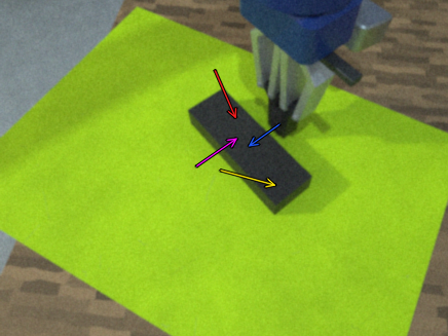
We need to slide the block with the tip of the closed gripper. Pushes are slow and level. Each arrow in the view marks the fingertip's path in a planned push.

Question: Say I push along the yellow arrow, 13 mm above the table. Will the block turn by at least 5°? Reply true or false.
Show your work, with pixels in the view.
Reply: The push goes from (220, 170) to (274, 185).
In the view, it goes mostly right.
The center of mass is at (247, 147).
The push's line passes below the center of mass.
Pushing right, below the center of mass, turns it counterclockwise.
Answer: true
